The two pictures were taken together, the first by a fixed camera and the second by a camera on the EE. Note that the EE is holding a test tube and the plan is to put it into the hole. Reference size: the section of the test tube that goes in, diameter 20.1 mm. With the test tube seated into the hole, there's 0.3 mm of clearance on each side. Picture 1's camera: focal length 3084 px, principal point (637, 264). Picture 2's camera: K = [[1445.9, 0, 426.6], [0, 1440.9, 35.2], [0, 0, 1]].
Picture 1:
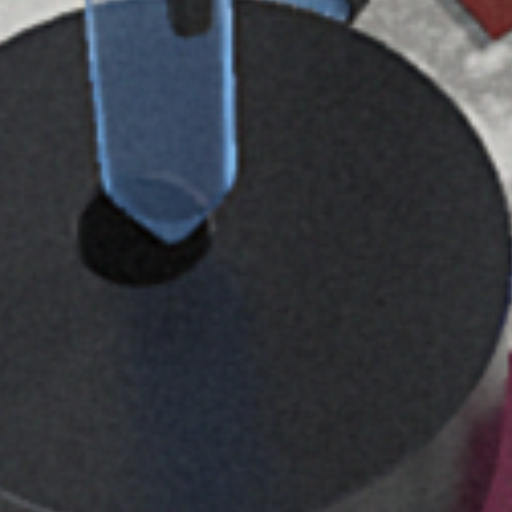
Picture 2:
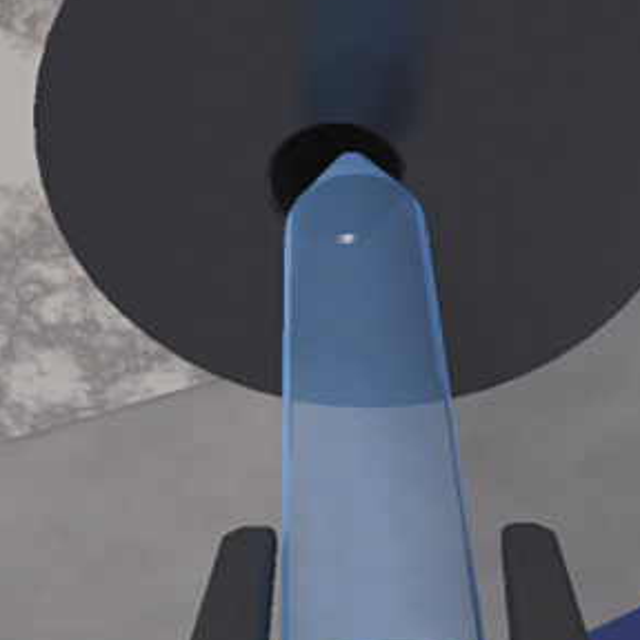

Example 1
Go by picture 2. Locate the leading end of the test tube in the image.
(351, 166)
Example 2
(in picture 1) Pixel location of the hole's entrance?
(142, 228)
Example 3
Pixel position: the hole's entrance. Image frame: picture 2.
(336, 183)
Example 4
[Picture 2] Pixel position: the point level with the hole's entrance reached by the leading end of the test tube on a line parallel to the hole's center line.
(351, 160)
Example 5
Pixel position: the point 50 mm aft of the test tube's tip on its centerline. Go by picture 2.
(365, 381)
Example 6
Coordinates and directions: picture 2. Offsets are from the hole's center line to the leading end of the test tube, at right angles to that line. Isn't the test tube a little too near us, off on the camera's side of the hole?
Yes
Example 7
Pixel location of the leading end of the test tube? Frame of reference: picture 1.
(172, 227)
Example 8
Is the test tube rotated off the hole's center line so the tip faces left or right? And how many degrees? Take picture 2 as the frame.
left, 3°
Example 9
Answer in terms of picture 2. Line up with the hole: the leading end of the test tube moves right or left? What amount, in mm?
left, 2.2 mm
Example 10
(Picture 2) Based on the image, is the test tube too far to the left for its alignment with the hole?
No
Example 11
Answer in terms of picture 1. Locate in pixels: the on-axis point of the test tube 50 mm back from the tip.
(160, 44)
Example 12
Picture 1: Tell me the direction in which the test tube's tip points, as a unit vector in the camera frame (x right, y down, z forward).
[-0.10, 0.51, 0.86]
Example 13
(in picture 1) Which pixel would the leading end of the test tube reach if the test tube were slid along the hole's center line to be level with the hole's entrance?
(172, 233)
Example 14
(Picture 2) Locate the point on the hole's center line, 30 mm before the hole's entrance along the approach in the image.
(330, 301)
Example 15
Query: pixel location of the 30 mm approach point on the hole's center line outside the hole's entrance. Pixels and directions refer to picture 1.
(131, 114)
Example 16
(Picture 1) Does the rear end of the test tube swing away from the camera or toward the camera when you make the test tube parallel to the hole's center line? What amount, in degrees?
away, 3°
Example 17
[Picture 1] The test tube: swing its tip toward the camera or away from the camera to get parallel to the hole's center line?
toward
